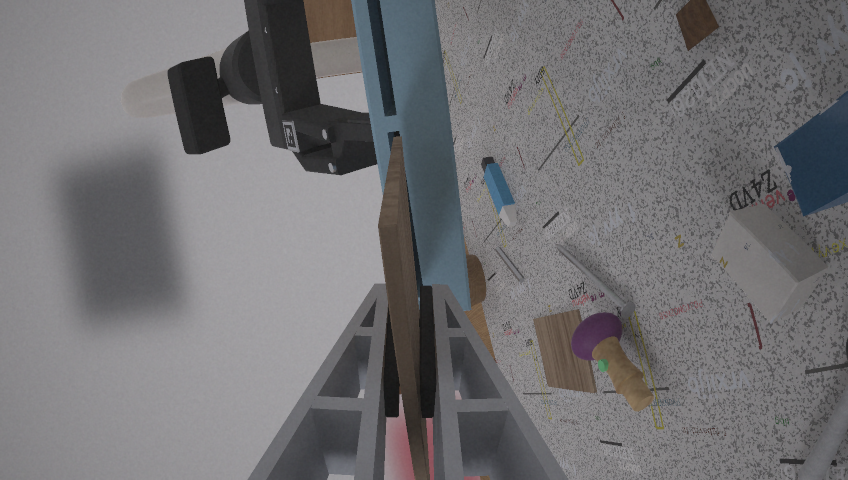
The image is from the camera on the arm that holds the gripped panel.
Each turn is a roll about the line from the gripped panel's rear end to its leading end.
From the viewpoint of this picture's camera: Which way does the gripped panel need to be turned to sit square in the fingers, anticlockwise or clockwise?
Clockwise
